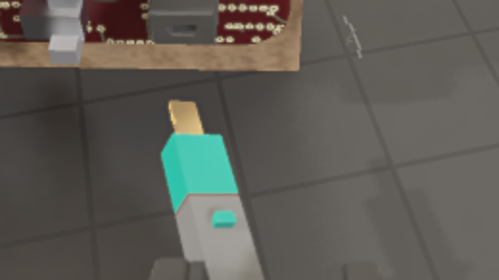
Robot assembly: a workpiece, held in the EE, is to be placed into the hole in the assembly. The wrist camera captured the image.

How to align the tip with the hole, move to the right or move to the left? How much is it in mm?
0.9 mm left

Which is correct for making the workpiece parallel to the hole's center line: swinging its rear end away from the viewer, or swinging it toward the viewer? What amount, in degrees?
3° away

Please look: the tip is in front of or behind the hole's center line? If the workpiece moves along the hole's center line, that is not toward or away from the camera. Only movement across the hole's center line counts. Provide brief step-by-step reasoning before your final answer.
Tip at (180, 104), hole at (182, 30)
Gap along the axis ≈ 10.6 mm
Pushed straight in, it lands at (186, 46)
Its miss has a component of 15.8 px away from the viewer
Scale that way ≈ 4.47 px/mm
Offset = 15.8 / 4.47 = 3.5 mm
=> Behind

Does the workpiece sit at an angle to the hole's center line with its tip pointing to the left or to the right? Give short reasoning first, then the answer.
Tip at (180, 104)
20 mm back along its center line: (214, 231)
If it were straight, that would be at (166, 238)
The difference has a component of 47.0 px to the right
At about 8.22 px/mm, that's 47.0 / 8.22 = 5.7 mm
Its rear end leans asin(5.7 / 20) = 17° that way, so its tip points to the left
=> Left

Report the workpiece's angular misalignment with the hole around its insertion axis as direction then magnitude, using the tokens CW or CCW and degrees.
CW 25

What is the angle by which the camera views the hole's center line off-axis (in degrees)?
49
